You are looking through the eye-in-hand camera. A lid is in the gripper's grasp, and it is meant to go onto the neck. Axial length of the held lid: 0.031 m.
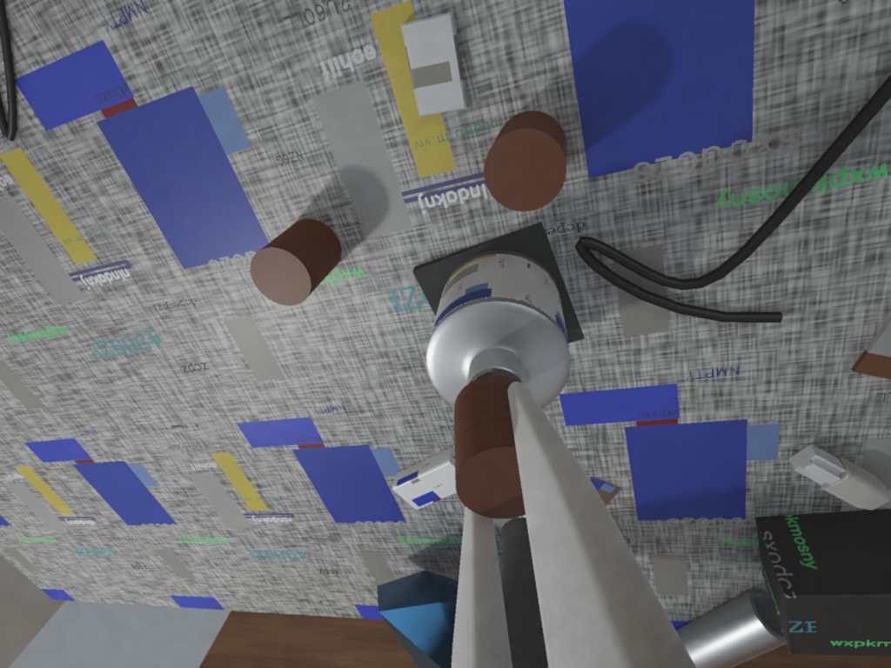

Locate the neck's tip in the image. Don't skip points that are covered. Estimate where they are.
[495, 391]
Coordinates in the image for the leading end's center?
[494, 408]
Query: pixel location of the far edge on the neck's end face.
[494, 413]
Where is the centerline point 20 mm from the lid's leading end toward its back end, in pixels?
[500, 454]
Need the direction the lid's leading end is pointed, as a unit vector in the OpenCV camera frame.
[0.00, -0.47, 0.88]
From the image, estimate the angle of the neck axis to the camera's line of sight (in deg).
38
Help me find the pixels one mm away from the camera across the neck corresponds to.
2.5
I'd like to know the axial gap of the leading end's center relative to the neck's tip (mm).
7.8
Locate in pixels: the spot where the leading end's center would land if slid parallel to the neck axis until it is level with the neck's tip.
[495, 392]
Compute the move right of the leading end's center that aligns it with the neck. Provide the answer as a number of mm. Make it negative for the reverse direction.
0.2
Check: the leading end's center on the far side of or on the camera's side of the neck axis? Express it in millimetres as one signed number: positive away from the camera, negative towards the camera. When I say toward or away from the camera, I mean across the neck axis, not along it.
0.5
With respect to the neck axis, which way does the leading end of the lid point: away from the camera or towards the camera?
Away
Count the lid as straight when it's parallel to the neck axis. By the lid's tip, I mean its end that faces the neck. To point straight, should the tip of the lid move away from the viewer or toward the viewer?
toward
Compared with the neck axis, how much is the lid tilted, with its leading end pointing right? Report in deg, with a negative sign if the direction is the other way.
-7
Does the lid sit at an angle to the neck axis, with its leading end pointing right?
No
